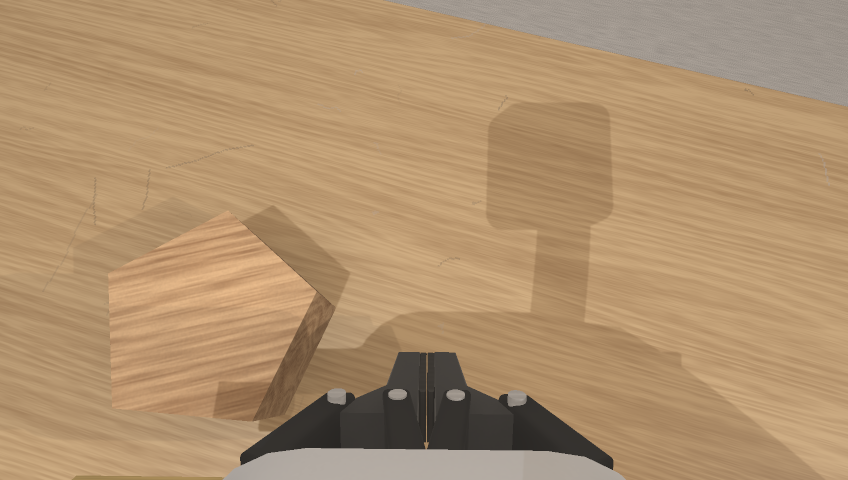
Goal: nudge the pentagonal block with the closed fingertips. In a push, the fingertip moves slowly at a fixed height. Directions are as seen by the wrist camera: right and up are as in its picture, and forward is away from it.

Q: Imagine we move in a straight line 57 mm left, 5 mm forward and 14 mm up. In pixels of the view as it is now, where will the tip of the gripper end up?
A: [251, 328]

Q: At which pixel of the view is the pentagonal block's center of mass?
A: [225, 323]

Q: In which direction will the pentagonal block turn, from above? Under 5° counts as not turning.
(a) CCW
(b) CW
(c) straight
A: c
